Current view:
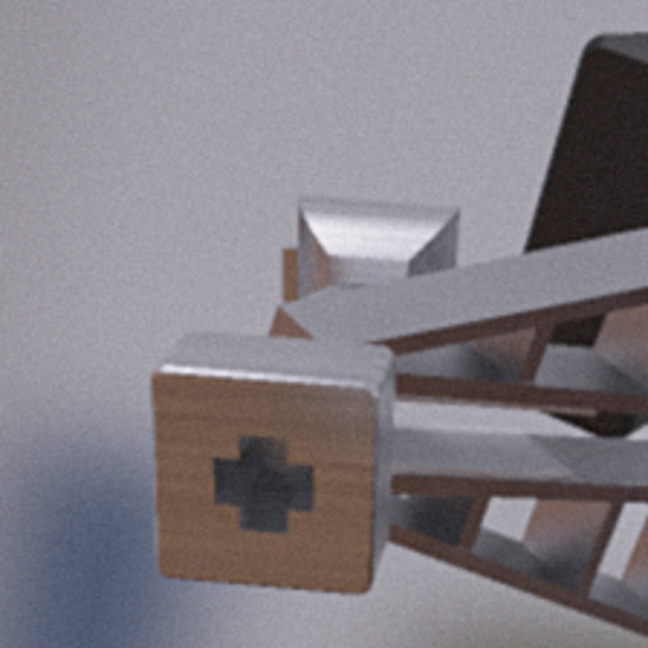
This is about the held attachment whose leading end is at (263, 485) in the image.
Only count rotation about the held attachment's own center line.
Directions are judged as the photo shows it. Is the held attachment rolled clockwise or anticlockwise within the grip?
anticlockwise
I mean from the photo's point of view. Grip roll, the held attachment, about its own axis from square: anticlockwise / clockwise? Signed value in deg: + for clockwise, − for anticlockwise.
-15
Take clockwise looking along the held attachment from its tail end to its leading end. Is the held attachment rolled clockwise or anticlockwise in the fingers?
clockwise
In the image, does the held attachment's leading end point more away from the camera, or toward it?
toward
